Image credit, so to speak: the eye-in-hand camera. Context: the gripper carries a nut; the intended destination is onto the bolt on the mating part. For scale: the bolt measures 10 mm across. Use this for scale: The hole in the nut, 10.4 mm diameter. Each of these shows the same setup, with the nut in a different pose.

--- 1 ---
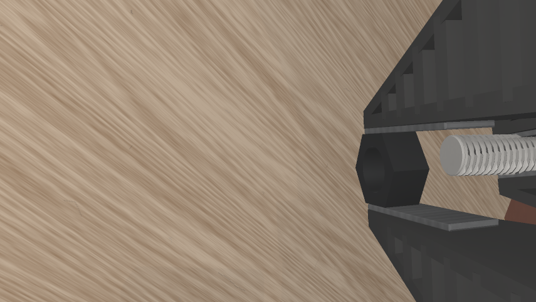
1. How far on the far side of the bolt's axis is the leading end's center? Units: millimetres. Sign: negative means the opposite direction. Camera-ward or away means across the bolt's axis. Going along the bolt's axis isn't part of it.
-1
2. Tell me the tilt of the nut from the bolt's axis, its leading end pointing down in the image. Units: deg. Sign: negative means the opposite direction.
-3
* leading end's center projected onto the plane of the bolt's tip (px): [452, 166]

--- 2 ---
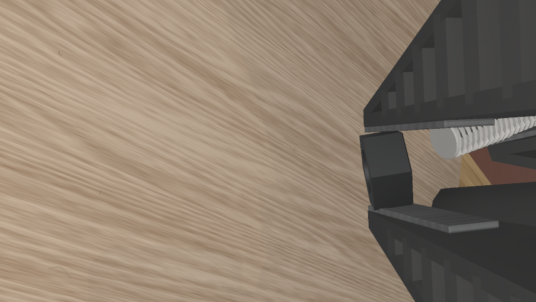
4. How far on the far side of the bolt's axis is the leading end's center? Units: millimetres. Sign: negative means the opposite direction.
-1
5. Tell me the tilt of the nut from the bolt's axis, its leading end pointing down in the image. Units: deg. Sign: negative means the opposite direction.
10
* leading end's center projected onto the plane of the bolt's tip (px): [449, 149]

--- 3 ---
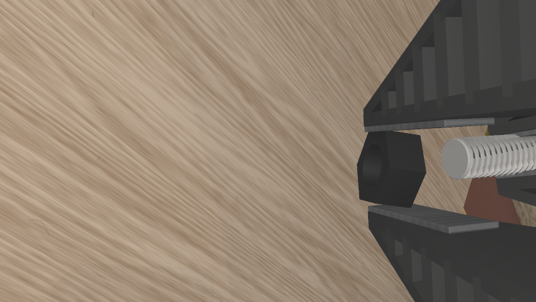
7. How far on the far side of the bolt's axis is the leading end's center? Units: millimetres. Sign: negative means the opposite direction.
2
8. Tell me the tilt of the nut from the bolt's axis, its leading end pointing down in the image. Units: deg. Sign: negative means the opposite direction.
12
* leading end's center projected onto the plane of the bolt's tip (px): [449, 167]

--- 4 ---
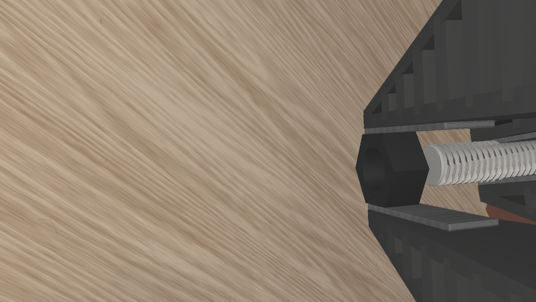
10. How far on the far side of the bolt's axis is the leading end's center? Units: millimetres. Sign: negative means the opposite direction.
0
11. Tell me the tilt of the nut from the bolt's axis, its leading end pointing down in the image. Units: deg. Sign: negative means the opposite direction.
0
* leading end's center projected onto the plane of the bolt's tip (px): [429, 165]

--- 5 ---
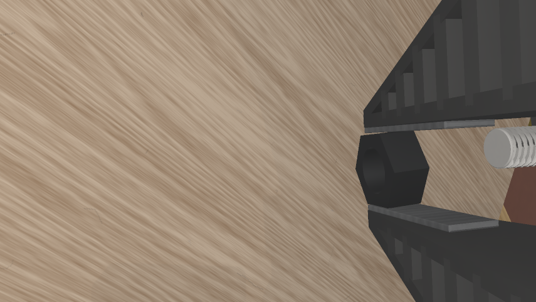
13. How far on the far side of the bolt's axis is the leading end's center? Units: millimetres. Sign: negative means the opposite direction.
2
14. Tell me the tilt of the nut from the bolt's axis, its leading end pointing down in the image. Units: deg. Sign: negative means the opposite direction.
-4
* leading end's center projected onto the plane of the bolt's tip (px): [493, 159]

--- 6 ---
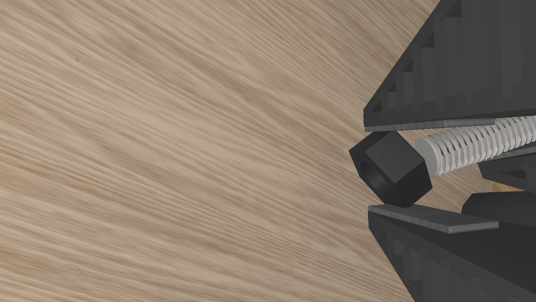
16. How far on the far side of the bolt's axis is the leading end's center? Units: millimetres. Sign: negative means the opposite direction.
0
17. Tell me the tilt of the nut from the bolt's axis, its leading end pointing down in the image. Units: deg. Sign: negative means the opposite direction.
-20
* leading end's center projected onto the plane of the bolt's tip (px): [423, 151]

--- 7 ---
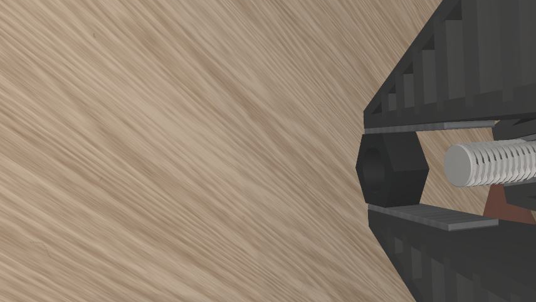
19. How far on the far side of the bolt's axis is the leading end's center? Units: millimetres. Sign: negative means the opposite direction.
6
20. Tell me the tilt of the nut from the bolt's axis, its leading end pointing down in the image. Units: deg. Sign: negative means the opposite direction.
1
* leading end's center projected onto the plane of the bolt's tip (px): [438, 164]

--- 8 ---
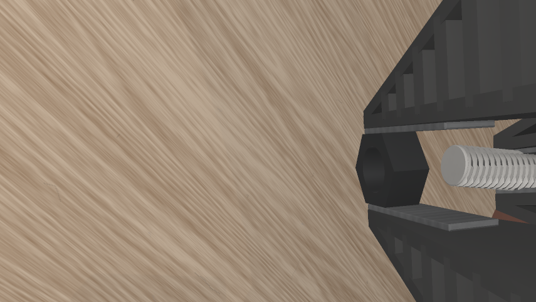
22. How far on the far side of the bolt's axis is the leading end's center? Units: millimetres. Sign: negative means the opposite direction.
1
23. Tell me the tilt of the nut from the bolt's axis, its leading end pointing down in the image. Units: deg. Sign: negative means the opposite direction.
-8
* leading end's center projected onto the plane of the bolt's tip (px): [449, 170]
